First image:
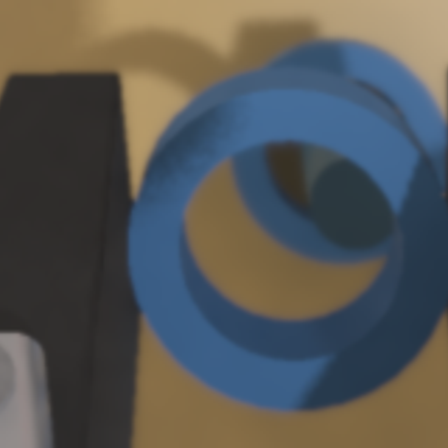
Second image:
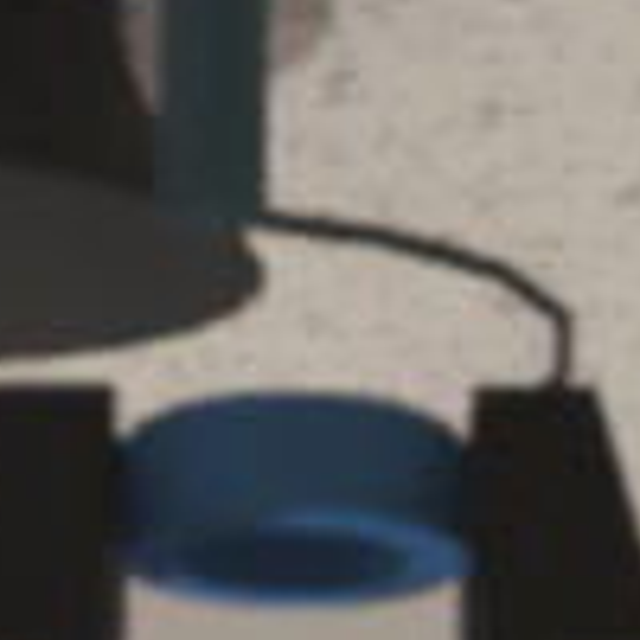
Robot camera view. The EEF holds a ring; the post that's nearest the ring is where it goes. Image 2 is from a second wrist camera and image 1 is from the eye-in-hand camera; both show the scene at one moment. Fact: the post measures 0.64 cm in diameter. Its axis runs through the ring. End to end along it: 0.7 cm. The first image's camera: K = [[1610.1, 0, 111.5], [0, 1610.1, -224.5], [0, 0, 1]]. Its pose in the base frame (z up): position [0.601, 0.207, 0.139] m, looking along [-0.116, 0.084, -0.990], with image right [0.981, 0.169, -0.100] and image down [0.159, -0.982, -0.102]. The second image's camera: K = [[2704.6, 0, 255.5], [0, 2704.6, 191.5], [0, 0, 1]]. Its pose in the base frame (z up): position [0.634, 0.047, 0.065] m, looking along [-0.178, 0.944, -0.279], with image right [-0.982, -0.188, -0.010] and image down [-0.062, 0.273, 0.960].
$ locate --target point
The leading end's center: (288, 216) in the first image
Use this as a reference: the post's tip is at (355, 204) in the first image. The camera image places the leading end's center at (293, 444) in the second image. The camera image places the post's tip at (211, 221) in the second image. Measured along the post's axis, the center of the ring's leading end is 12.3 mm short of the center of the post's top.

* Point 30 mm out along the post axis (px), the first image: (384, 299)
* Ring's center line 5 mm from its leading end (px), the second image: (293, 533)
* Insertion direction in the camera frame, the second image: [0.01, -0.96, 0.28]
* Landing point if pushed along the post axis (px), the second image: (294, 227)
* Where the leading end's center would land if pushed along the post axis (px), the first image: (287, 186)
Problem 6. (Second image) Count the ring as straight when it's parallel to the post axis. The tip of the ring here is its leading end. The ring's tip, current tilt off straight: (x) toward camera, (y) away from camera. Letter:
y
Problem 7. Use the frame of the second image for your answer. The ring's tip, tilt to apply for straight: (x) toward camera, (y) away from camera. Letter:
x
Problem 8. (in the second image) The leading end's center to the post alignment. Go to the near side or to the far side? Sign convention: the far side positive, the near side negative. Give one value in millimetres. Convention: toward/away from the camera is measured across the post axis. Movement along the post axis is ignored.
-1
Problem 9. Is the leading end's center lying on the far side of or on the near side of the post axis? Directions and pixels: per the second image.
Far side
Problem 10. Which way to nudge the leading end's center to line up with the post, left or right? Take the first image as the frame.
Right
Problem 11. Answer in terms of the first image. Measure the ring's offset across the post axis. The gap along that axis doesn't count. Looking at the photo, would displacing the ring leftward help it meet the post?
No
